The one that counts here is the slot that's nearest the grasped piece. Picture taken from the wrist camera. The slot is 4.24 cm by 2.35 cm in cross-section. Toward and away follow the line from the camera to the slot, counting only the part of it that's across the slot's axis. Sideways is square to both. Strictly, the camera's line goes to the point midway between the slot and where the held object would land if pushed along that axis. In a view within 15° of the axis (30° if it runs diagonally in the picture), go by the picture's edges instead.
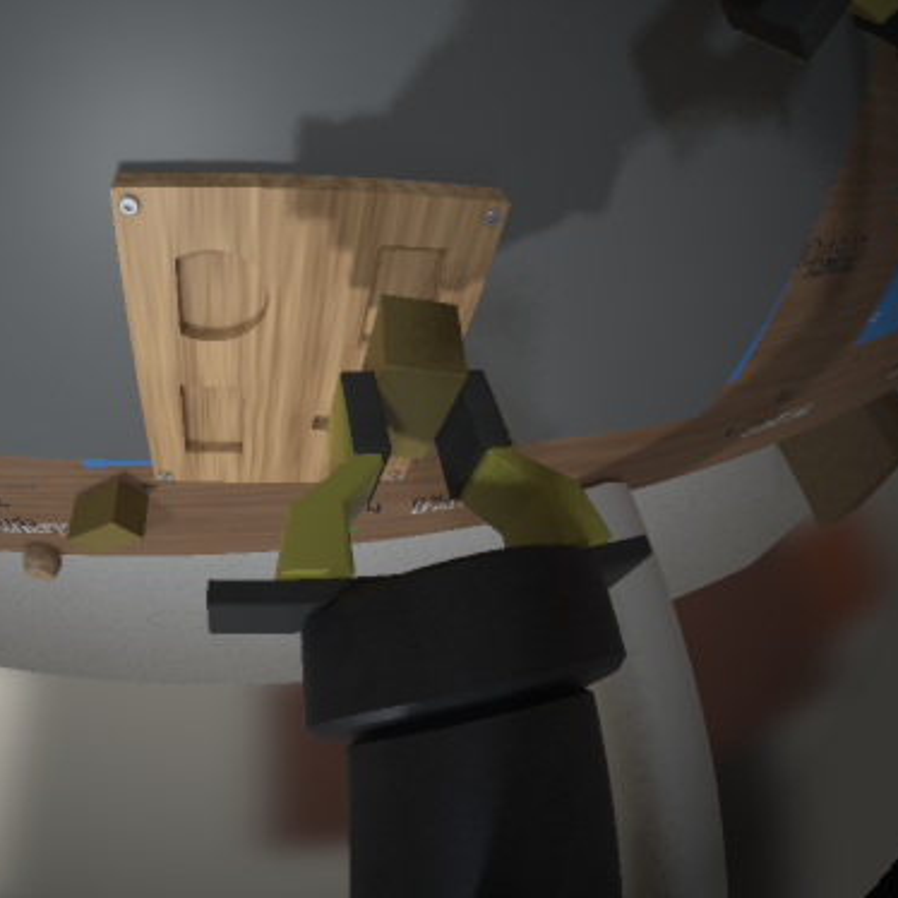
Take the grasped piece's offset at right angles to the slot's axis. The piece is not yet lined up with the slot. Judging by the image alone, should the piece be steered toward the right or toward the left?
Toward the right

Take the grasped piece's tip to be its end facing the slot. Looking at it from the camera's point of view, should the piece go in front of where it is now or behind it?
behind

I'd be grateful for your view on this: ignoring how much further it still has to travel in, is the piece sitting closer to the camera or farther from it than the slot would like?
closer

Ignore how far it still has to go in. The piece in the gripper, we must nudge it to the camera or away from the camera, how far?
Away from the camera, 6 mm.

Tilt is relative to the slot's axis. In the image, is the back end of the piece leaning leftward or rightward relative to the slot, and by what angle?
Leftward, 11°

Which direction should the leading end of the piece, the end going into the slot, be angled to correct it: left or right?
left

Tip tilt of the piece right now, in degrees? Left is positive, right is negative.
-11°
